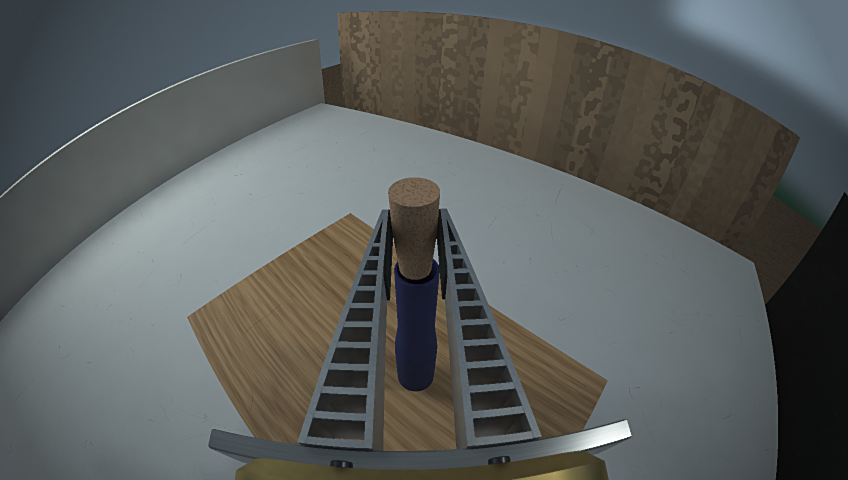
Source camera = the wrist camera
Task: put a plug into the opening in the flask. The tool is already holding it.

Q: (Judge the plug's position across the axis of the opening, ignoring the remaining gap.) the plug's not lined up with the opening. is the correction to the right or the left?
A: to the right

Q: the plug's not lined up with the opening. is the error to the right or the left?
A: to the left

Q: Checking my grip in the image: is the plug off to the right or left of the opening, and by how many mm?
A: Left, 0.8 mm
